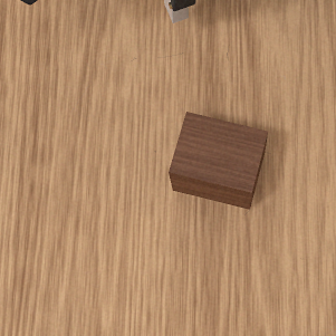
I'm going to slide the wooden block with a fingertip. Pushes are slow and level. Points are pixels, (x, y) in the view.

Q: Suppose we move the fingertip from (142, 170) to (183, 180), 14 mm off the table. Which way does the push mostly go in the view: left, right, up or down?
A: right

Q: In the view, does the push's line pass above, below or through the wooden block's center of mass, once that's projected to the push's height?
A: Below it

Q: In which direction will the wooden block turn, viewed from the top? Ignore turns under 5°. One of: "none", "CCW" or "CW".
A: CCW
